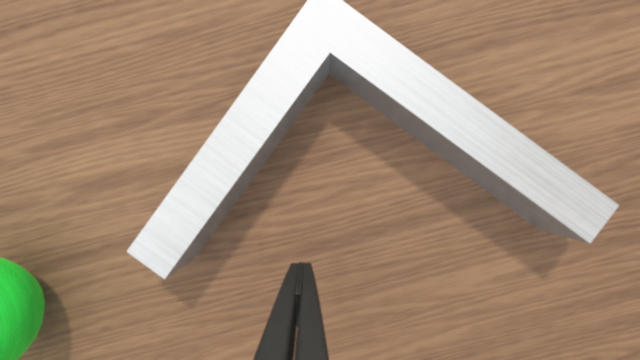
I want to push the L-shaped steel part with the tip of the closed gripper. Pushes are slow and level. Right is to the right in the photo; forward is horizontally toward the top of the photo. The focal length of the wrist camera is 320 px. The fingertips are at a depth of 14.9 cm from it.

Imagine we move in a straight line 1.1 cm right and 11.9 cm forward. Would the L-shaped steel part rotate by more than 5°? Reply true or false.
true
